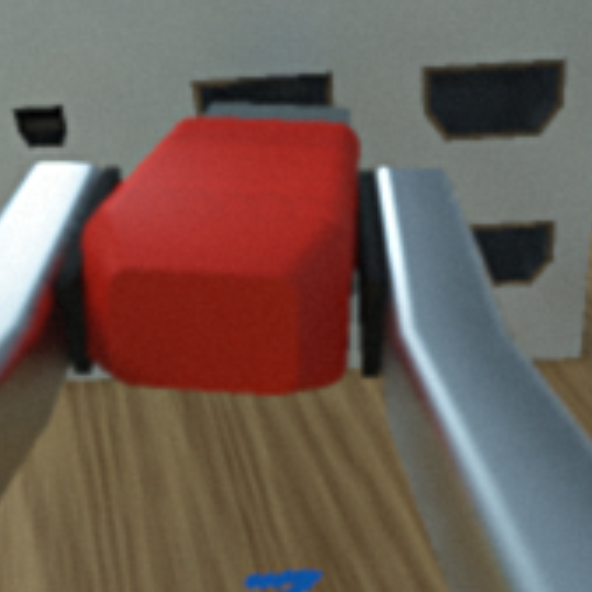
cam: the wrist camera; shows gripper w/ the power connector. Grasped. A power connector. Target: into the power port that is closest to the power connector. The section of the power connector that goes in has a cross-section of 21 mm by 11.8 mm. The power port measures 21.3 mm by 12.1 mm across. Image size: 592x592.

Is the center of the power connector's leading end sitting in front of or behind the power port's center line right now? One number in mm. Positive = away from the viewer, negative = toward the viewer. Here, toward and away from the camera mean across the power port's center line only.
-2.9
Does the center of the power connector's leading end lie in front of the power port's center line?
Yes
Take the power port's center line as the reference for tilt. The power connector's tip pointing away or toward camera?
away
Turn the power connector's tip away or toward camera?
toward
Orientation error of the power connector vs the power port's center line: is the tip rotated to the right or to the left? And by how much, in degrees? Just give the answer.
Right, 6°
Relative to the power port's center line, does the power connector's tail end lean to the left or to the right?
Left
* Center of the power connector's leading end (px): (280, 142)
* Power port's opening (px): (265, 114)
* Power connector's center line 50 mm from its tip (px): (220, 288)
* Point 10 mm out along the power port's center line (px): (261, 144)
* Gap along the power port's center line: 13.7 mm
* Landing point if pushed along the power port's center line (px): (284, 101)
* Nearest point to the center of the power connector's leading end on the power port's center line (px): (260, 156)
